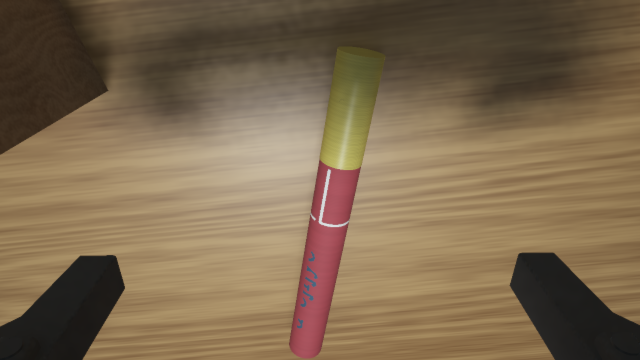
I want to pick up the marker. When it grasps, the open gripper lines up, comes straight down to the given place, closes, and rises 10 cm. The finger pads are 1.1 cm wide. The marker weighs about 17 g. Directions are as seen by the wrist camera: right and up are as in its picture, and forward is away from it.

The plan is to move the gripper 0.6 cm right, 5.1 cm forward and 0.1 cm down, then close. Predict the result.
The fingers miss it, and close on air.
